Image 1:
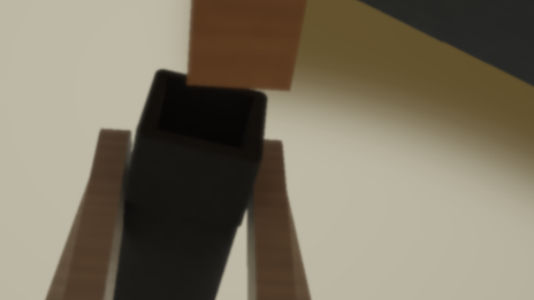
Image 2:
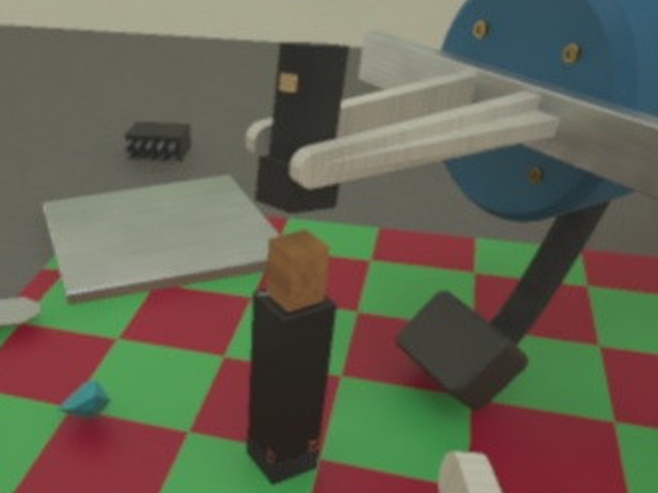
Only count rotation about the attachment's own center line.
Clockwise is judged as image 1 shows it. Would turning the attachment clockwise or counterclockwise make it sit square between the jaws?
Counterclockwise
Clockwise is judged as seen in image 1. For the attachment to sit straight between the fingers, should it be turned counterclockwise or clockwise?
Counterclockwise
